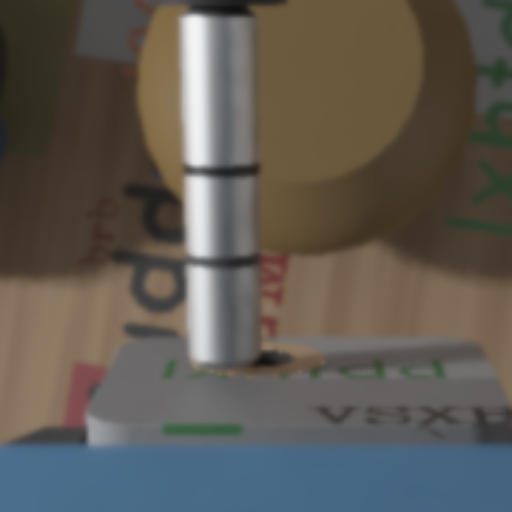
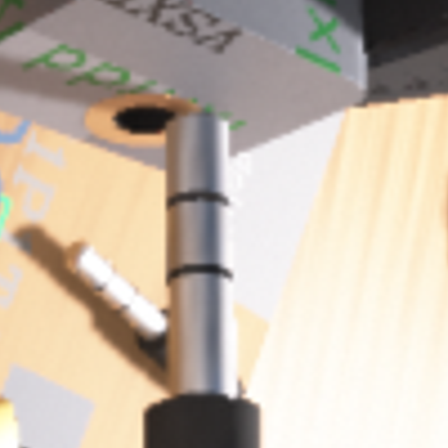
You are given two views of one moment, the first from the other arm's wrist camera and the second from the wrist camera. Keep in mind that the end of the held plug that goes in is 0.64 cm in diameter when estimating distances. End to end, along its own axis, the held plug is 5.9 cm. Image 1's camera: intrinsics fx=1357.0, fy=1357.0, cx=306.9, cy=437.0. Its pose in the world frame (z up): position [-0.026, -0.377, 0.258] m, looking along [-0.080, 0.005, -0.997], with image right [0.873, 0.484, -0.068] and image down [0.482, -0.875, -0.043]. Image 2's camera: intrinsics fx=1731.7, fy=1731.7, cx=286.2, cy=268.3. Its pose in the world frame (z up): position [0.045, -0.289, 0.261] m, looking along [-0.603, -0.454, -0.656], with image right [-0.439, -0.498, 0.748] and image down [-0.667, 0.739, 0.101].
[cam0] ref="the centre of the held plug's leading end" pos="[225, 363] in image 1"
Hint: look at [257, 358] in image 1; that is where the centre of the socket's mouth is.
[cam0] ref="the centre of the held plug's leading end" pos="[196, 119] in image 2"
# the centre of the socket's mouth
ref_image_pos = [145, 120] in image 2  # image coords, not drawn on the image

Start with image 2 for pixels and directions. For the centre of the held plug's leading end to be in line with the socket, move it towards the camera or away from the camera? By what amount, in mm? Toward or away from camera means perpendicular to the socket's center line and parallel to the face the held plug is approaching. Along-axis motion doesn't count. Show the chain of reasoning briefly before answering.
Image 2: tip at [196, 119], socket at [145, 120]
Image 1: tip at [225, 363], socket at [257, 358]
Let g be the gap along the axis, d the offset away from image 2's camera, and s the offset to the right in image 2
s ≈ 5.1 mm
In image 2 it looks 0.0 mm out along the axis: 0.9 g + 0.43 d - 0.01 s = 0.0
In image 1 it looks -2.8 mm across the axis (right is positive): -0.67 d - 0.74 s = -2.8
Solving: g = 0.8 mm, d = -1.5 mm
=> Away, 1.5 mm
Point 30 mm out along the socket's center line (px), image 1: [253, 13]
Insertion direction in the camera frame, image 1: [0.00, 0.95, 0.31]
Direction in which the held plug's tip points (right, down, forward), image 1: [0.00, 0.95, 0.31]
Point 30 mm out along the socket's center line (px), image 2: [148, 408]
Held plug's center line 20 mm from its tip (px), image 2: [200, 309]
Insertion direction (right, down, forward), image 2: [-0.04, -0.94, 0.35]
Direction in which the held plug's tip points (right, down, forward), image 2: [-0.04, -0.94, 0.35]
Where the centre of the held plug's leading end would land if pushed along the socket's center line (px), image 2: [196, 113]
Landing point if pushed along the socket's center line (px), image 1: [225, 371]

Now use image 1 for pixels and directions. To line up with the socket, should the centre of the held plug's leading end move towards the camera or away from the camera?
Away

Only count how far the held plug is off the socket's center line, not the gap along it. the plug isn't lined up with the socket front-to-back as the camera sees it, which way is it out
forward, toward the camera
